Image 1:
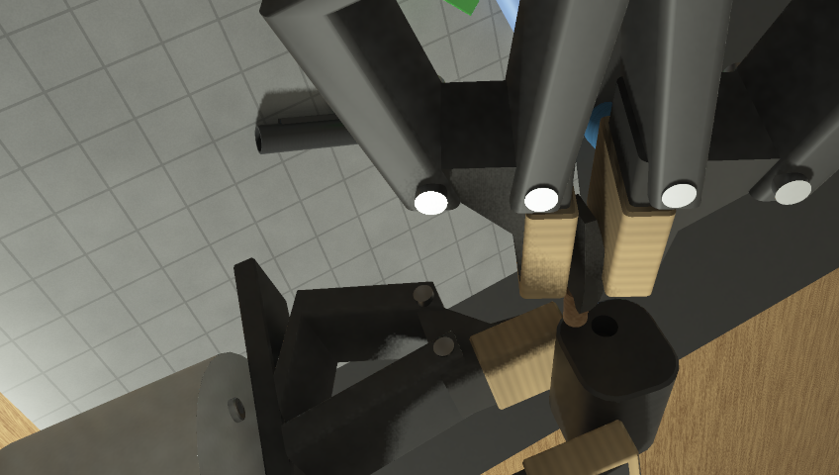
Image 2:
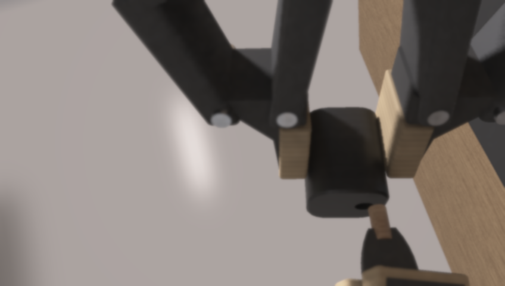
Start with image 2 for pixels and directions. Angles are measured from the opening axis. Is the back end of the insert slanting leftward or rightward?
It slants rightward.

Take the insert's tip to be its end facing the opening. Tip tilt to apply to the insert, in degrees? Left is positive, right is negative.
-2.7°

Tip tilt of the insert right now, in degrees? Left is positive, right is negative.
+2.7°

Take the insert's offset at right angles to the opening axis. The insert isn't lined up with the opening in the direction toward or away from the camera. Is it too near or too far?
Too near

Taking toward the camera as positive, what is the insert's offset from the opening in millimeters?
4.8 mm

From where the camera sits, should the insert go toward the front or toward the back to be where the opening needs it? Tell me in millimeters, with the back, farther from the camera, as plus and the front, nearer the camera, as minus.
+4.8 mm

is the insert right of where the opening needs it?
yes

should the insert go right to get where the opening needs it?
no

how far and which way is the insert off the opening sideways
3.2 mm right
